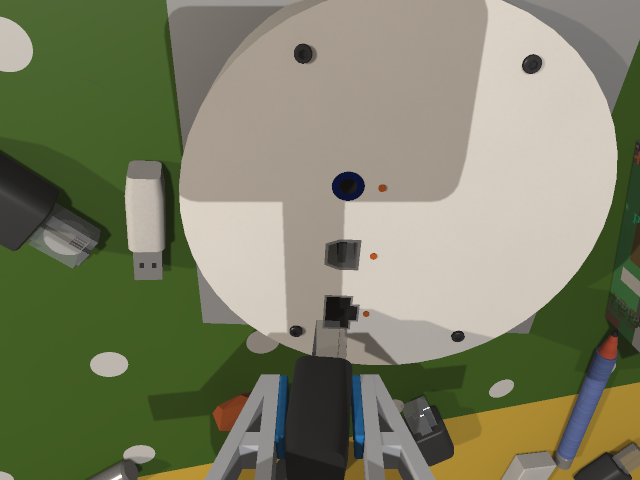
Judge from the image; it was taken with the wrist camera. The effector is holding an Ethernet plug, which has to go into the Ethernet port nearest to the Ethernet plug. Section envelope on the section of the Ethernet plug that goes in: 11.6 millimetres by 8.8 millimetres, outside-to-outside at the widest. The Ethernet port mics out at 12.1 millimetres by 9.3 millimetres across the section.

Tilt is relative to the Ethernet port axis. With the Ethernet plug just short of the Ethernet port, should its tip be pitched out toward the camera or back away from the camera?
Back away from the camera
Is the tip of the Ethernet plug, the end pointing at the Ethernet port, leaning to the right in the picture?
Yes
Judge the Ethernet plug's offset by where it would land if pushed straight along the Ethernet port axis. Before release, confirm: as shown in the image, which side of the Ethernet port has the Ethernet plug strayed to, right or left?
Left
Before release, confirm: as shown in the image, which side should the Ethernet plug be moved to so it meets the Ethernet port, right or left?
Right
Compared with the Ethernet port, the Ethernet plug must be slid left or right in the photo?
Right
